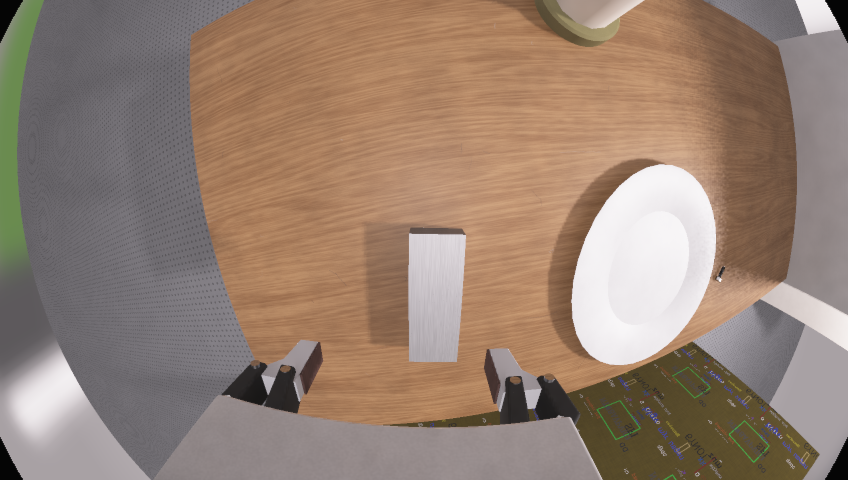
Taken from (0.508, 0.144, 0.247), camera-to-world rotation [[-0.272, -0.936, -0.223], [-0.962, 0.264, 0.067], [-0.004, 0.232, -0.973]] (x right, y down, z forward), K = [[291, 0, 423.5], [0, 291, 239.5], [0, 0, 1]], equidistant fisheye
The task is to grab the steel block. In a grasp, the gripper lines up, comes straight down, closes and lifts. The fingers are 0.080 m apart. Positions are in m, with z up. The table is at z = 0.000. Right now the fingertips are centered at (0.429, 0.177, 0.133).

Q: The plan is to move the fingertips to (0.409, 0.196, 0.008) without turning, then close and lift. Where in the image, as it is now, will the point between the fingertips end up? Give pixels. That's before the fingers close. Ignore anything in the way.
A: (399, 296)

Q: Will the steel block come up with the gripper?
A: No

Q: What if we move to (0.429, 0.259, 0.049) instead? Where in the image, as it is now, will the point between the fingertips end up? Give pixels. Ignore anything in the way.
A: (313, 312)

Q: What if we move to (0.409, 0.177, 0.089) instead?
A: (416, 341)

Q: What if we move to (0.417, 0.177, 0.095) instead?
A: (412, 337)

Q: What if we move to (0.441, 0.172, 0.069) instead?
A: (410, 283)

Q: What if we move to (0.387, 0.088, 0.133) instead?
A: (580, 371)

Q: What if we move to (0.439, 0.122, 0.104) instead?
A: (497, 286)

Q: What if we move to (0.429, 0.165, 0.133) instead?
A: (426, 352)

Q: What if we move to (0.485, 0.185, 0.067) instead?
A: (372, 225)
